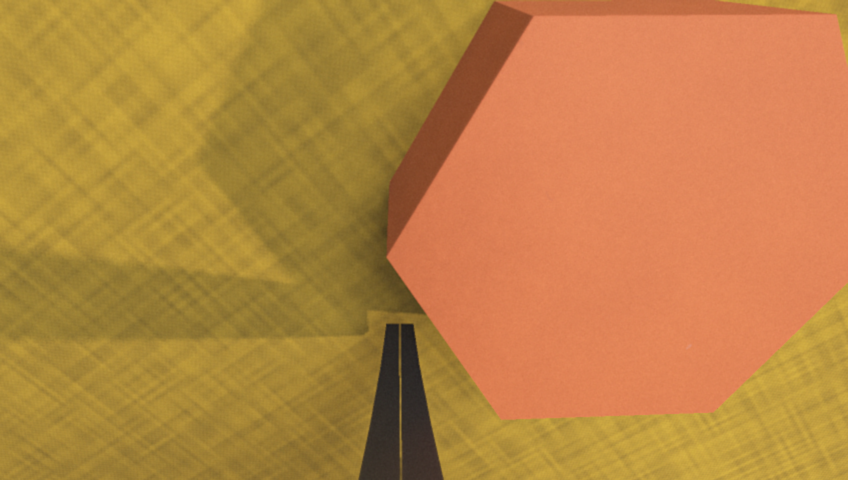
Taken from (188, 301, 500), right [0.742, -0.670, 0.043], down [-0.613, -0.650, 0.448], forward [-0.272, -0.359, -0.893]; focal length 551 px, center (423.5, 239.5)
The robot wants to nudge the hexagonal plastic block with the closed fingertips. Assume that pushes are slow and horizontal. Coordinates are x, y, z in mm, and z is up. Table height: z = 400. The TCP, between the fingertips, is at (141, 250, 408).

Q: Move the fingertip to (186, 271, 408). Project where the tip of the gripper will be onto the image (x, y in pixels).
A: (511, 119)

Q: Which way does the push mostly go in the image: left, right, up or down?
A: up

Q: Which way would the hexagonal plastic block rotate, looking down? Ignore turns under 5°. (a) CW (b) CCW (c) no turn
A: a

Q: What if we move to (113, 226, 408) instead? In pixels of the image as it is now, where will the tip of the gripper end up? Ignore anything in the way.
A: (383, 468)

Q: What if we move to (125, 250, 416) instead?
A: (341, 410)

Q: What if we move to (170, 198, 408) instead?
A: (650, 403)

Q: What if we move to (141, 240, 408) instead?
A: (432, 368)

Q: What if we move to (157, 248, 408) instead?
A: (465, 300)
